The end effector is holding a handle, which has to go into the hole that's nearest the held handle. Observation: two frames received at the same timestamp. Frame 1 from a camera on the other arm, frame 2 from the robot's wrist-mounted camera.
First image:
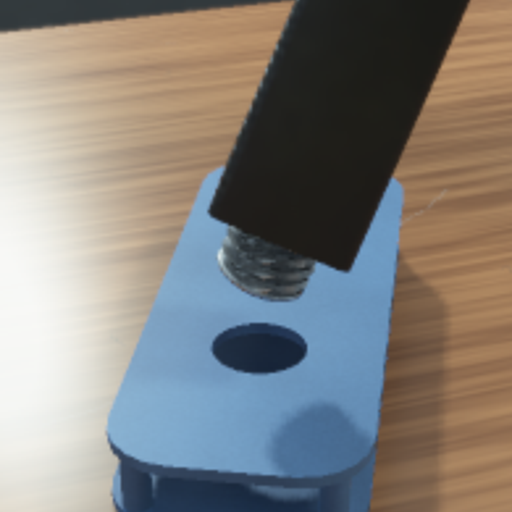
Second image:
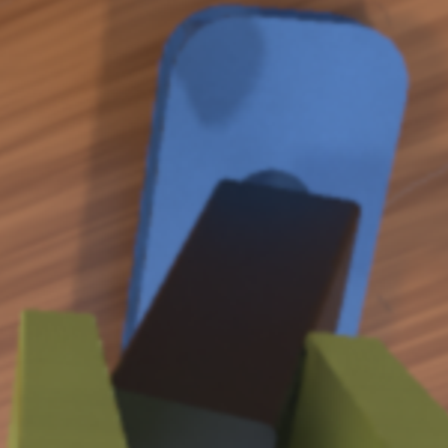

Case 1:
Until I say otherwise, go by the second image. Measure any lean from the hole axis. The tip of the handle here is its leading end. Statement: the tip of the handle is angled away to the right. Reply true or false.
true

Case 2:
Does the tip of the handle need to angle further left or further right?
Further left
